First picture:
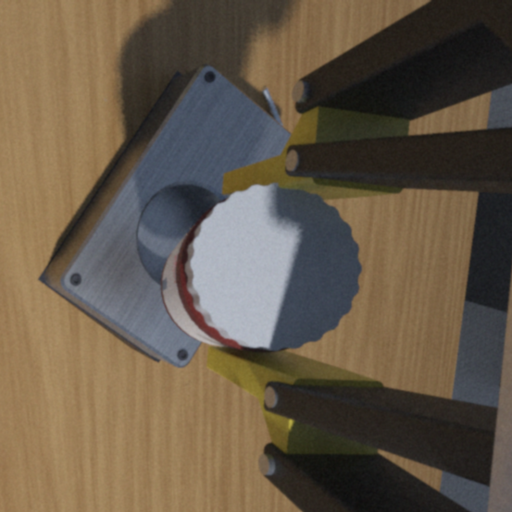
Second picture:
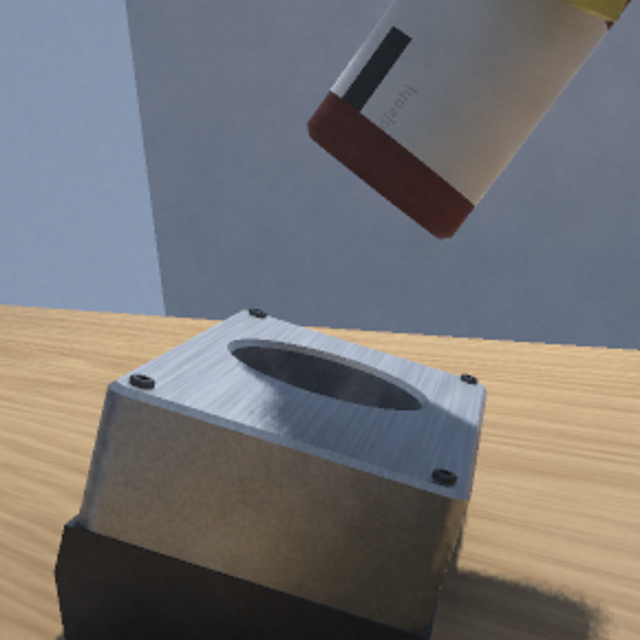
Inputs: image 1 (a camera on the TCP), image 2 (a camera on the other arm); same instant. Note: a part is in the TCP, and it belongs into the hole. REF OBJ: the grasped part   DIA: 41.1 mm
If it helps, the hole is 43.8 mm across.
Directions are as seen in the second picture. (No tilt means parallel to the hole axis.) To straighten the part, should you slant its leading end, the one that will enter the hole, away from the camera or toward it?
away

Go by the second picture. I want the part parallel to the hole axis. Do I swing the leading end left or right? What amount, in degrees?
Right, 21 degrees

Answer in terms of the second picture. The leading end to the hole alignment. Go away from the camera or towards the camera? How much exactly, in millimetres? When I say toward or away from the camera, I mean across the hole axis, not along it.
Towards, 18.6 mm

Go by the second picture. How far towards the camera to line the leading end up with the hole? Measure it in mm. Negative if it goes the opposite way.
18.6

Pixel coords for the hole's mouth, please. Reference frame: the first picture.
(188, 237)

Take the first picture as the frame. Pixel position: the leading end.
(218, 286)

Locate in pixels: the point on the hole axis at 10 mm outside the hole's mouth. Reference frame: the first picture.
(199, 237)

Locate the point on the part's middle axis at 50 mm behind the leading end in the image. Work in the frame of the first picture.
(246, 276)

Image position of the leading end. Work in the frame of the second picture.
(374, 188)

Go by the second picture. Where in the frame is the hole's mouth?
(329, 373)

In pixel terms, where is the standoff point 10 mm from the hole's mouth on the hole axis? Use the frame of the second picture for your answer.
(341, 330)

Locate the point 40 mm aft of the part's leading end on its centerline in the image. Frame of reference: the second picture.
(485, 38)

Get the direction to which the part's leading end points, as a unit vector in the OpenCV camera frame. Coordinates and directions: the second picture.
[-0.61, 0.76, 0.22]

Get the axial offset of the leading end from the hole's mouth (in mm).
39.9 mm

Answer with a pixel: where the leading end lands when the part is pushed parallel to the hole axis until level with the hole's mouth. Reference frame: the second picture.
(327, 356)

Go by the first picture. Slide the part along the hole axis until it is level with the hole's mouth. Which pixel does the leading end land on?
(170, 278)
